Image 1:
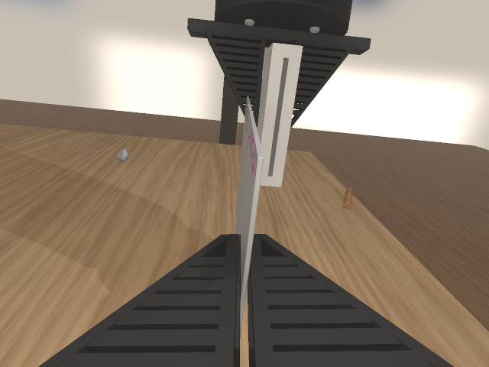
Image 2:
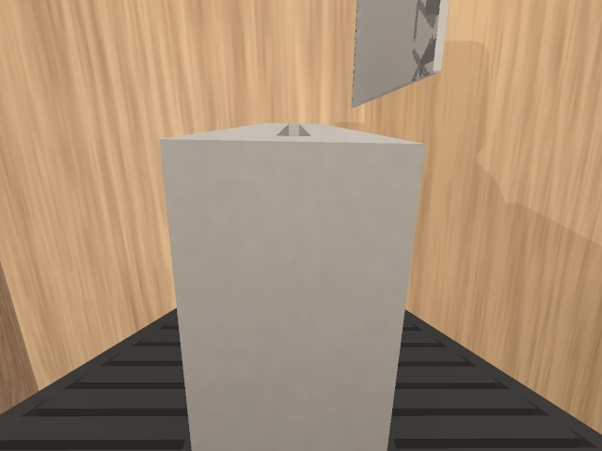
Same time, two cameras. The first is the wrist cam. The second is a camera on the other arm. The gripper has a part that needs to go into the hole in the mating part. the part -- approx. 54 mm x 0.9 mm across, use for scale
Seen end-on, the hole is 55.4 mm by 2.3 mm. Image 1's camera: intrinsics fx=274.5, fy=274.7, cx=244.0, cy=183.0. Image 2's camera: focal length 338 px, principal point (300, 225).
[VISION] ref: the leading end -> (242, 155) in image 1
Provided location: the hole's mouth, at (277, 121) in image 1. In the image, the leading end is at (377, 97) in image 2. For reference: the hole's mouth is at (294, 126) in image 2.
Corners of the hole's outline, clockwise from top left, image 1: (283, 57), (288, 58), (272, 176), (267, 176)
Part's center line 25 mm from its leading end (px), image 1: (242, 174)
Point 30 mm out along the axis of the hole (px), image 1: (287, 133)
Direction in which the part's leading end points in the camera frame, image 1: [-0.01, -0.40, 0.92]
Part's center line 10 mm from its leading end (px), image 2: (381, 37)
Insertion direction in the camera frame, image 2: [-0.02, 0.95, 0.30]
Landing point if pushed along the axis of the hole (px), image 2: (375, 126)
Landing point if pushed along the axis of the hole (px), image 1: (242, 152)
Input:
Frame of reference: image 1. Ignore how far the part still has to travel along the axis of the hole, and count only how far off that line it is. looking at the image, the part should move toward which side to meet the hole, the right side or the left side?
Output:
the right side
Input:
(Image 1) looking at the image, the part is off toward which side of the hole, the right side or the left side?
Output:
the left side
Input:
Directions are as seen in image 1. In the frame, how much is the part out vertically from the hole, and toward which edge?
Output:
15.0 mm, toward the bottom edge
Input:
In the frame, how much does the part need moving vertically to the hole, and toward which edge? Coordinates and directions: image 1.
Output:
15.0 mm, toward the top edge
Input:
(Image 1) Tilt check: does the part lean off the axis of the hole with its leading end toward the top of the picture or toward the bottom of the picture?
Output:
Up
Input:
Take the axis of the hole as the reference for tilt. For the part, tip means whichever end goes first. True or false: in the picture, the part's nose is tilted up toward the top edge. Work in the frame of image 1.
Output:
True
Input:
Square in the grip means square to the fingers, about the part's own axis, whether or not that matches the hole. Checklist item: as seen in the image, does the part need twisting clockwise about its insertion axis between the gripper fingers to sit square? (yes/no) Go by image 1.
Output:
No
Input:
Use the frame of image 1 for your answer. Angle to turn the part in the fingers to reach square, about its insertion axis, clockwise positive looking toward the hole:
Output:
-6°
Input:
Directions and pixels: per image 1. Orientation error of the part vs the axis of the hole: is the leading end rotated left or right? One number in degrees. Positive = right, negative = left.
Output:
0
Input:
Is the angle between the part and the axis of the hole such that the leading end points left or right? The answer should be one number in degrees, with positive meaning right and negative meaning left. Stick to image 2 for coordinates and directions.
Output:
0
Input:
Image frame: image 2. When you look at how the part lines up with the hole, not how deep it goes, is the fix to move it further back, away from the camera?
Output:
No
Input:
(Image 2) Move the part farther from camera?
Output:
No
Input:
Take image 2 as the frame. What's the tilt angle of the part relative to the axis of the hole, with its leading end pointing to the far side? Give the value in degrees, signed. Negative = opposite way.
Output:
-2
